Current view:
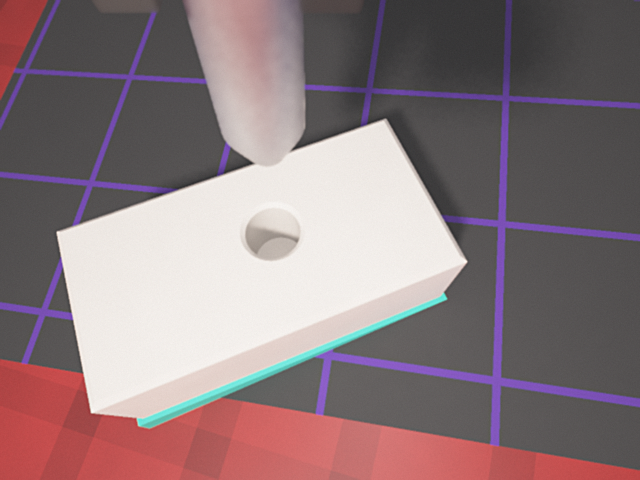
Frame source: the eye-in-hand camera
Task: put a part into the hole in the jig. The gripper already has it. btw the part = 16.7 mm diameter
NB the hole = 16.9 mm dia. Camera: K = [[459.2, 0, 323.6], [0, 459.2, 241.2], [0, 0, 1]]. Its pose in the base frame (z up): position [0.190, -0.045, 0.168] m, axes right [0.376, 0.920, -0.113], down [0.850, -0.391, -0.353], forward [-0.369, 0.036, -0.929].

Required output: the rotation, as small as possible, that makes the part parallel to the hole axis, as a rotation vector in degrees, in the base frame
[2, -1, 0]
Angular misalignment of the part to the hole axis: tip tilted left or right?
left
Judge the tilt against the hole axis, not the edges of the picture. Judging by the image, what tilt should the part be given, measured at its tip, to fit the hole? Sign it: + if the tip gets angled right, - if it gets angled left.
2.0°
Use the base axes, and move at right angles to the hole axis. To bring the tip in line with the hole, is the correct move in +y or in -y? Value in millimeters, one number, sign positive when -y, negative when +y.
3.4
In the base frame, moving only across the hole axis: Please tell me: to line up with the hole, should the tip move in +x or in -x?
-x
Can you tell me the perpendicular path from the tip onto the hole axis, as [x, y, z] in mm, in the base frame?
[-1.1, -3.4, 0.4]
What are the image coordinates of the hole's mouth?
x=272, y=230
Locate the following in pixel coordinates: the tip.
x=267, y=151
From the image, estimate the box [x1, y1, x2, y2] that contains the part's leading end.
[248, 135, 286, 166]
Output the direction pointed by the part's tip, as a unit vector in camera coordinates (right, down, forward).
[-0.02, 0.40, 0.92]
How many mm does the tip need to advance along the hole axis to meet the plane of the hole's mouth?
41.0 mm
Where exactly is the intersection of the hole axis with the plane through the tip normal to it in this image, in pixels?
x=250, y=152
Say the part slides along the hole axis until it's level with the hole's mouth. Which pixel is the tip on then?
x=284, y=229
